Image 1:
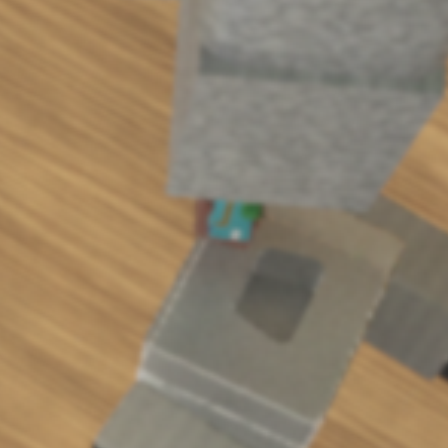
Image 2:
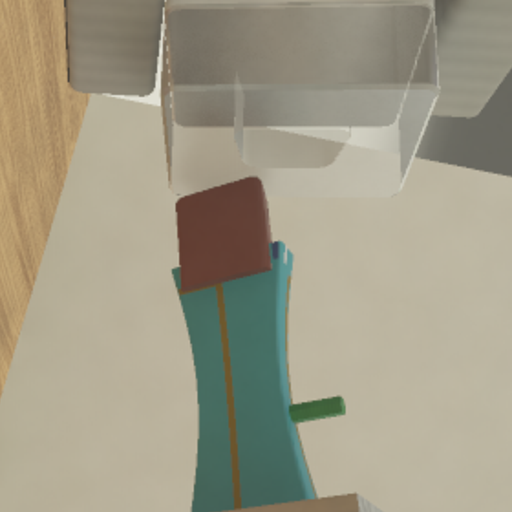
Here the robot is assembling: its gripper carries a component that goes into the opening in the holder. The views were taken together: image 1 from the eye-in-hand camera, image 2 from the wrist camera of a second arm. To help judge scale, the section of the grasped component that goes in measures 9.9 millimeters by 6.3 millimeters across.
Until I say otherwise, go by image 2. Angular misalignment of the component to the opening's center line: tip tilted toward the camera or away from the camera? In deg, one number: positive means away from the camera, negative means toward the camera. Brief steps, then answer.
If it were straight, the component would be seen about 63° from end-on
It's seen about 60° from end-on
Its back end leans 63 - 60 = 3° toward the camera, so its tip points away from the camera
Final answer: 3
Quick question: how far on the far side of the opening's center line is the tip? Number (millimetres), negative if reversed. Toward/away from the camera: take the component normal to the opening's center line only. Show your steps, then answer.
Image 2: tip at [225, 199], opening at [289, 149]
Image 1: tip at [223, 207], opening at [277, 291]
Let g be the gap along the axis, d the offset away from image 2's camera, and s the offset to the right in image 2
s ≈ -6.6 mm
In image 2 it looks 5.2 mm out along the axis: 0.87 g + 0.5 d + 0.02 s = 5.2
In image 1 it looks -9.0 mm across the axis (right is positive): -1.0 d - 0.05 s = -9.0
Solving: g = 0.8 mm, d = 9.3 mm
Final answer: 9.3
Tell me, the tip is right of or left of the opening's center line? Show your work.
Tip at [225, 199], opening at [289, 149]
Gap along the axis ≈ 0.7 mm
Pushed straight in, it lands at [225, 193]
Its miss has a component of 63.3 px left
Scale that way ≈ 9.64 px/mm
Offset = 63.3 / 9.64 = 6.6 mm
Final answer: Left
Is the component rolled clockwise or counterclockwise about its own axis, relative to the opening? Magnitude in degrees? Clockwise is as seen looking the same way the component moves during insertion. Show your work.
Across its tip, its midline runs from [187, 210] to [265, 187]
Matched to the opening, that would run from [183, 202] to [267, 195]
So it's rolled about 22° counterclockwise
Final answer: 22 deg counterclockwise
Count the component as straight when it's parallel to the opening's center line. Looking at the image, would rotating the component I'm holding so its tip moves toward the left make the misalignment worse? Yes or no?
Yes
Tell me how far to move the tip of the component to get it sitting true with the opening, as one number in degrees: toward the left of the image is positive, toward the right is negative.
-6°
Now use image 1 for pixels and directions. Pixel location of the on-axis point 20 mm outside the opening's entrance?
[307, 214]
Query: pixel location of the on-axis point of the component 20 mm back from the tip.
[248, 142]
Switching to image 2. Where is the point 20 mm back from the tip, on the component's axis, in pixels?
[241, 370]
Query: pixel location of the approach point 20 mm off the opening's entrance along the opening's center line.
[289, 338]
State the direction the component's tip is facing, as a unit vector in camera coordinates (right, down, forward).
[-0.03, -0.92, 0.39]
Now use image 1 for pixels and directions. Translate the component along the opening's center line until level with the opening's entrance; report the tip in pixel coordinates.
[222, 209]
